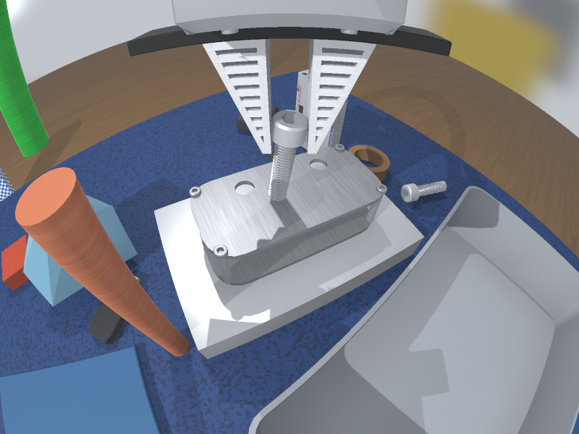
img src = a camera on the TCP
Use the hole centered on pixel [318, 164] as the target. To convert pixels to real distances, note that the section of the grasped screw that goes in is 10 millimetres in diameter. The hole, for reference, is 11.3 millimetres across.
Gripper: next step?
Tilt the grasped screw's top 6 deg left and 4 deg away from the camera, pivoting on its tip. Shift the grasped screw 22 mm right and 34 mm away from the camera. Then push it straight in.
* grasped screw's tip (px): (277, 194)
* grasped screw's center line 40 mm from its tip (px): (288, 135)
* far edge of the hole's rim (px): (318, 158)
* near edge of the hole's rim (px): (318, 169)
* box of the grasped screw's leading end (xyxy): [268, 187, 286, 201]
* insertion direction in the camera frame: [-0.06, 0.65, 0.76]
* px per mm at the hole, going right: 1.6
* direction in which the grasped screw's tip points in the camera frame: [-0.15, 0.58, 0.80]
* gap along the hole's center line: 3 mm
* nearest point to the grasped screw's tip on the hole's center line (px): (319, 160)
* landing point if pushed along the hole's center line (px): (277, 198)
